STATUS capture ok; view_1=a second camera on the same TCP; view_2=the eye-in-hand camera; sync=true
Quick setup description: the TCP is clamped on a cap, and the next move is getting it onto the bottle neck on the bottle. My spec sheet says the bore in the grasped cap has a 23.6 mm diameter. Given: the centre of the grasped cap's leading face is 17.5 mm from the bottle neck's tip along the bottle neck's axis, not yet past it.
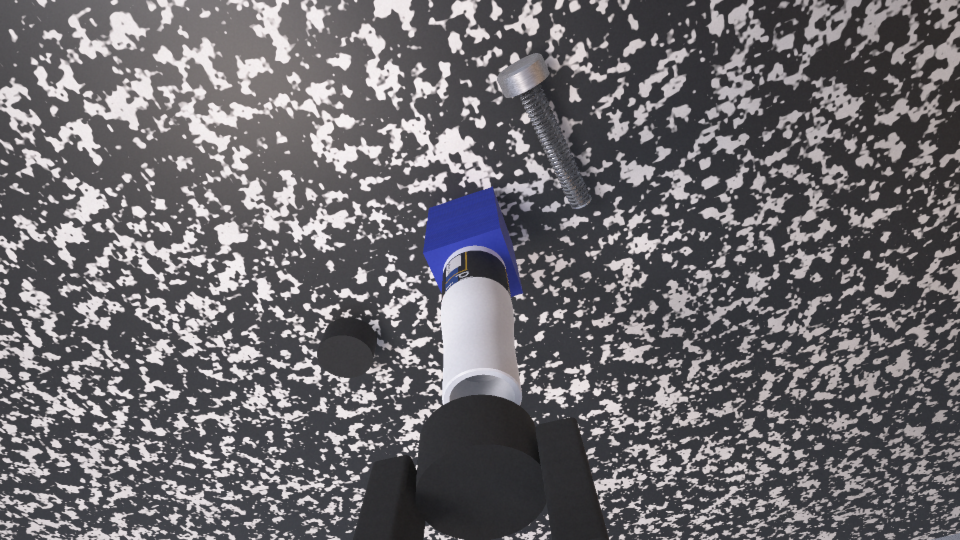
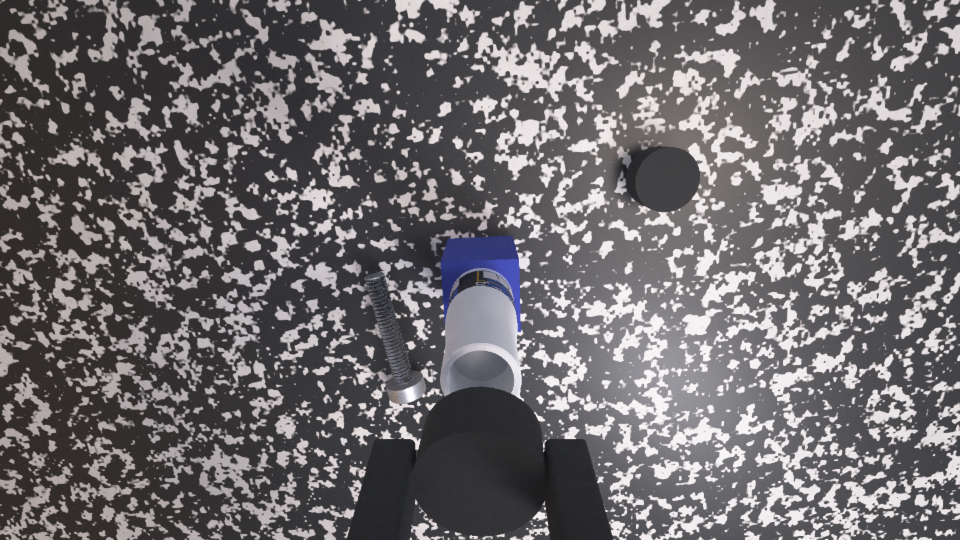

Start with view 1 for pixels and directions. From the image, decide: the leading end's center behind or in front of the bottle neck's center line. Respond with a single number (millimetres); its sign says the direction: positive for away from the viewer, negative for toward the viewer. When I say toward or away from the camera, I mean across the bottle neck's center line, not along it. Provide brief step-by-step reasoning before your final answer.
View 1: leading end at (478, 440), bottle neck at (482, 399)
View 2: leading end at (482, 436), bottle neck at (480, 381)
Let g be the gap along the axis, d the offset away from view 1's camera, and s the offset to the right in view 1
s ≈ -1.5 mm
In view 1 it looks 9.3 mm out along the axis: 0.71 g + 0.7 d + 0.01 s = 9.3
In view 2 it looks 12.5 mm out along the axis: 0.48 g - 0.85 d - 0.2 s = 12.5
Solving: g = 17.5 mm, d = -4.5 mm
So: -4.5

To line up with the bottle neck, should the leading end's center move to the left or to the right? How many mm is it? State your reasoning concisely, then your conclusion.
Leading end at (478, 440), bottle neck at (482, 399)
Gap along the axis ≈ 17.5 mm
Pushed straight on, it lands at (476, 387)
Its miss has a component of 5.7 px to the left
Scale that way ≈ 3.72 px/mm
Offset = 5.7 / 3.72 = 1.5 mm
So: Right, 1.5 mm

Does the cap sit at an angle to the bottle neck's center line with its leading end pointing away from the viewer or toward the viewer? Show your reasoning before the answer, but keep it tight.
Leading end at (478, 440)
10 mm back along its center line: (481, 475)
If it were straight, that would be at (480, 478)
The difference has a component of 2.8 px toward the viewer
At about 3.0 px/mm, that's 2.8 / 3.0 = 0.9 mm
Its tail end leans asin(0.9 / 10) = 5° that way, so its leading end points away from the viewer
So: Away
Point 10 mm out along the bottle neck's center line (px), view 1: (484, 428)
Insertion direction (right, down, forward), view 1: [-0.04, -0.50, 0.86]
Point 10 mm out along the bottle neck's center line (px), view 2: (480, 401)
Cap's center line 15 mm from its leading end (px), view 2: (478, 485)
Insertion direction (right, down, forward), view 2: [0.01, -0.28, 0.96]
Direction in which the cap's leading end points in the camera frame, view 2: [0.05, -0.36, 0.93]
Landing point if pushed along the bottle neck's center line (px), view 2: (482, 396)

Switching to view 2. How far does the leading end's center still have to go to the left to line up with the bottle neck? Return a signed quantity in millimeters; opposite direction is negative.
0.4
